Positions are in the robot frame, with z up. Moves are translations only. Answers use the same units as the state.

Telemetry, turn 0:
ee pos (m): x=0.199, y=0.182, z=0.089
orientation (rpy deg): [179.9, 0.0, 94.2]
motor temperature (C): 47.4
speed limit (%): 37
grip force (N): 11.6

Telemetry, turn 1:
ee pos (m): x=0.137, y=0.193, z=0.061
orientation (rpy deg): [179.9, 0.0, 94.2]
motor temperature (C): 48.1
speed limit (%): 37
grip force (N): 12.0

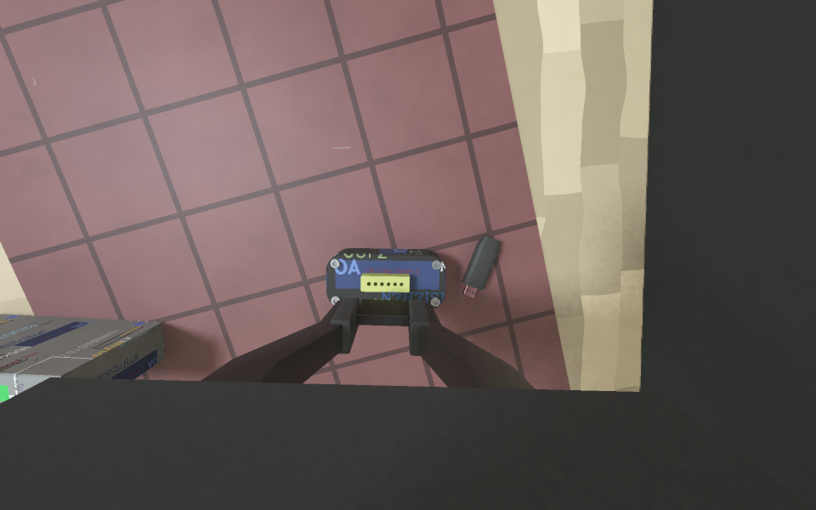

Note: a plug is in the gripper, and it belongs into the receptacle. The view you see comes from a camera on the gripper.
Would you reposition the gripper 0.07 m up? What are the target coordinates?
x=0.137, y=0.193, z=0.131

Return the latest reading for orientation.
[179.9, 0.0, 94.2]

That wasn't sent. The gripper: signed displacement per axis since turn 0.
x=-0.062, y=0.011, z=-0.028
